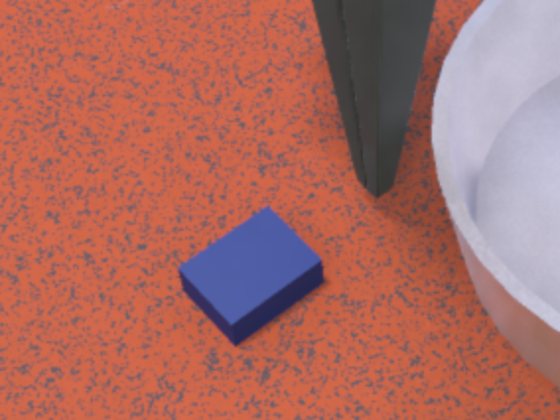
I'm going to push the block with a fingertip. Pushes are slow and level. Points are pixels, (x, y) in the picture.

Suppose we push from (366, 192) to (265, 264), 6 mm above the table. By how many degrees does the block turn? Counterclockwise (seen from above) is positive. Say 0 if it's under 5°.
0
